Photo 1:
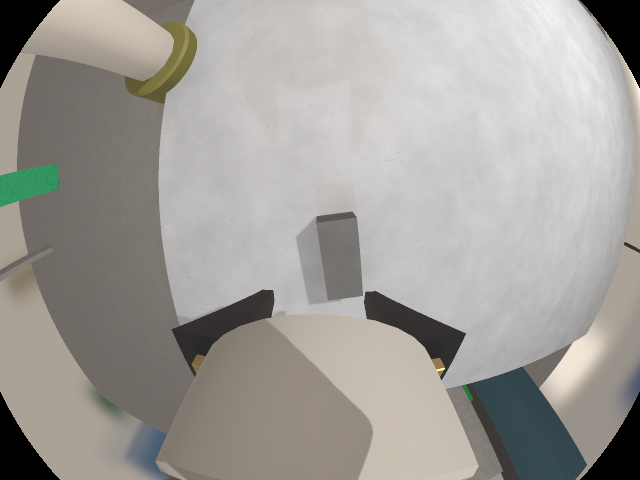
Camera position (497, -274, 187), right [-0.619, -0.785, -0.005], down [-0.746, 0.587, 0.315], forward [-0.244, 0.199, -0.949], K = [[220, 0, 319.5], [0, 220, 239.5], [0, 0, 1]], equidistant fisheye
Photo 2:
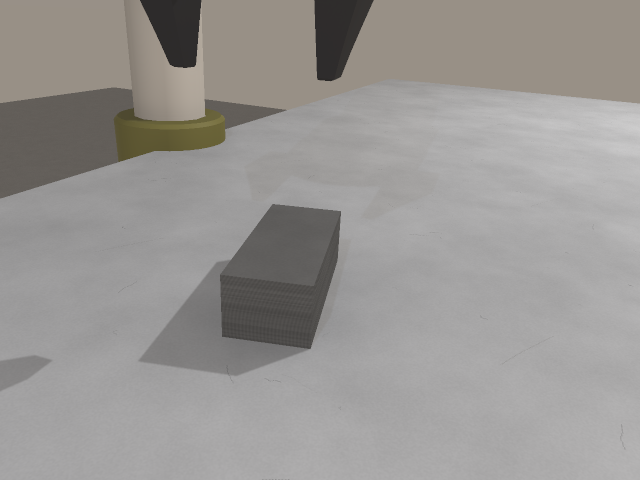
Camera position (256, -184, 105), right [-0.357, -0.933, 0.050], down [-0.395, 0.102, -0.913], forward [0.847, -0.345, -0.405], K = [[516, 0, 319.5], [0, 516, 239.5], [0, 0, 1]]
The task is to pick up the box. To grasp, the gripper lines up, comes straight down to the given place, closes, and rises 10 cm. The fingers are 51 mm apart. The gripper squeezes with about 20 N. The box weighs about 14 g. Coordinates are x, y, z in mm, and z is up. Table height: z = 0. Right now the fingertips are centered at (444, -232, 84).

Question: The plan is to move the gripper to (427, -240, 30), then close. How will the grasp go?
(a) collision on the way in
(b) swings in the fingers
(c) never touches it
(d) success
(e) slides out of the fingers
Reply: c

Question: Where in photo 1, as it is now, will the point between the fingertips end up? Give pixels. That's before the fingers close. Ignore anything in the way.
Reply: (341, 268)

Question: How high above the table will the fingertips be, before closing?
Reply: 30 mm

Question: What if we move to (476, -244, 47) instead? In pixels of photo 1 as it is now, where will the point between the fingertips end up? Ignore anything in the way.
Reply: (303, 223)

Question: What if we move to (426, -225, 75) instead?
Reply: (328, 313)

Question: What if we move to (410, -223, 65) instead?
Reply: (340, 319)

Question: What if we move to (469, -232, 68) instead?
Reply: (293, 254)
